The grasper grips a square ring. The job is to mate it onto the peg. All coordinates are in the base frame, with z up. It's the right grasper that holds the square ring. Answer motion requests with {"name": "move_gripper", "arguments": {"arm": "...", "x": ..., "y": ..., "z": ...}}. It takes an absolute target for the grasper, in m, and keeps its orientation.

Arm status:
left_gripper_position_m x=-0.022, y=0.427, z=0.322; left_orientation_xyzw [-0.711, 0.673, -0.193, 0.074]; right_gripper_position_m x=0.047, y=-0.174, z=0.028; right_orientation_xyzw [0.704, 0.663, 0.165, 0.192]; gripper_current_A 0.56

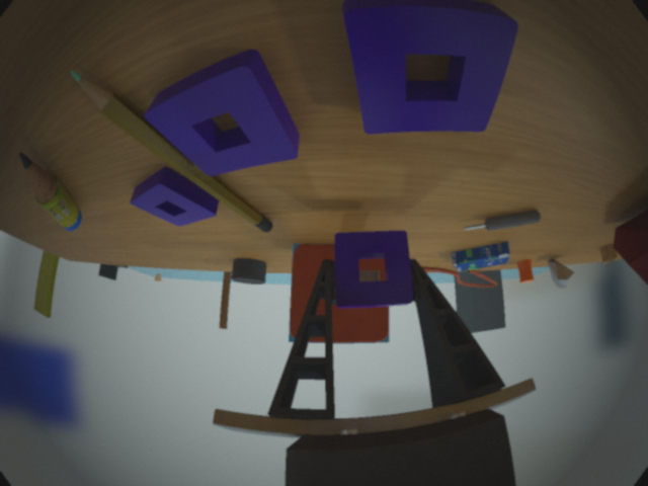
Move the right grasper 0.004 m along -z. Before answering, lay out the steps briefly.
Now at x=0.047, y=-0.174, z=0.028
Move by x=0.000, y=0.000, z=-0.004
x: 0.047 + 0.000 = 0.047
y: -0.174 + 0.000 = -0.174
z: 0.028 - 0.004 = 0.024
Final answer: {"name": "move_gripper", "arguments": {"arm": "right", "x": 0.047, "y": -0.174, "z": 0.024}}
